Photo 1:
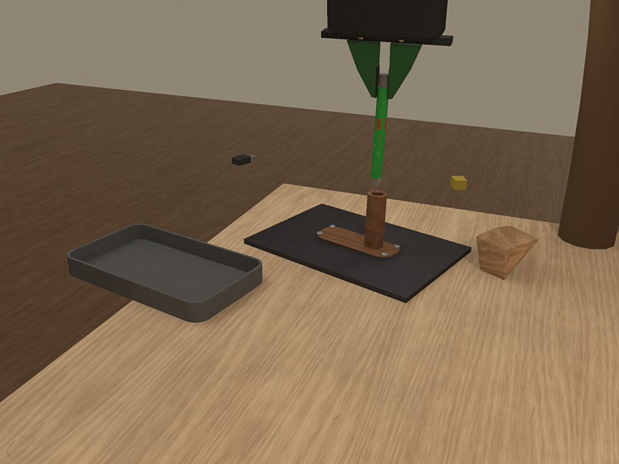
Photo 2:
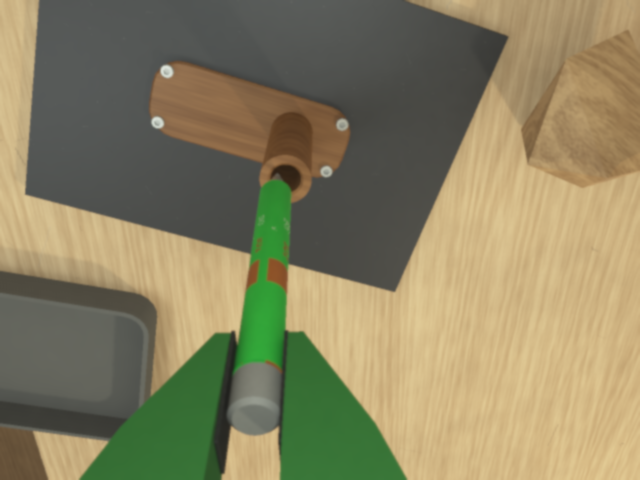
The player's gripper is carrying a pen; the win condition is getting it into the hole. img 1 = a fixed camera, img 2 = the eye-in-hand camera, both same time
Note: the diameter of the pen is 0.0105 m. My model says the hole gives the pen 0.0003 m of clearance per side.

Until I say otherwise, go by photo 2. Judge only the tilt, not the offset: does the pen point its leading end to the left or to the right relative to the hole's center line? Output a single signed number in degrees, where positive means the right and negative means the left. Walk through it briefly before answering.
Leading end at x=277, y=174
50 mm back along its center line: x=270, y=248
If it were straight, that would be at x=266, y=241
The difference has a component of 5.1 px to the right
At about 3.55 px/mm, that's 5.1 / 3.55 = 1.4 mm
Its tail end leans asin(1.4 / 50) = 2° that way, so its leading end points to the left
Final answer: -2
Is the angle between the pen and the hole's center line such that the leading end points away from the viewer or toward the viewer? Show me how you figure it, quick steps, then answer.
If it were straight, the pen would be seen about 22° from end-on
It's seen about 25° from end-on
Its tail end leans 25 - 22 = 3° away from the viewer, so its leading end points toward the viewer
Final answer: toward
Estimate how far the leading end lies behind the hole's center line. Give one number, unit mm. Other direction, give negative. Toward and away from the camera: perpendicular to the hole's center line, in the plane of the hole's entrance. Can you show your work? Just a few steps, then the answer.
Photo 2: leading end at x=277, y=174, hole at x=285, y=179
Photo 1: leading end at x=374, y=192, hole at x=377, y=193
Let g be the gap along the axis, d the offset away from photo 2's camera, and s the offset to the right in photo 2
s ≈ -3.1 mm
In photo 2 it looks -1.3 mm out along the axis: 0.38 g + 0.92 d + 0.02 s = -1.3
In photo 1 it looks 1.0 mm out along the axis: 0.94 g - 0.31 d - 0.13 s = 1.0
Solving: g = 0.2 mm, d = -1.4 mm
Final answer: -1.4
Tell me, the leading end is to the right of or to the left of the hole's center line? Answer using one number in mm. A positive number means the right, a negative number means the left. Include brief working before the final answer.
Leading end at x=277, y=174, hole at x=285, y=179
Gap along the axis ≈ 0.2 mm
Pushed straight in, it lands at x=277, y=174
Its miss has a component of 8.7 px to the left
Scale that way ≈ 2.79 px/mm
Offset = 8.7 / 2.79 = 3.1 mm
Final answer: -3.1
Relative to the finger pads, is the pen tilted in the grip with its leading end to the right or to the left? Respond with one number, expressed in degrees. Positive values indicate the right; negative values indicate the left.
-1
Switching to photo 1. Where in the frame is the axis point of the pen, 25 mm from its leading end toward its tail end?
x=376, y=167
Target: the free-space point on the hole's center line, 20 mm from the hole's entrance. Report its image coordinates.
x=378, y=173
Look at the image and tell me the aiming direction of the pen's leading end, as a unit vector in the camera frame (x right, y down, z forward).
[-0.03, 0.90, 0.45]
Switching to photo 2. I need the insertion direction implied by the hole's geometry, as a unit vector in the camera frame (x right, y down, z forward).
[0.00, -0.47, 0.88]
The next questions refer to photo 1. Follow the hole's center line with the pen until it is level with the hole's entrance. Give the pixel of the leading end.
x=374, y=192
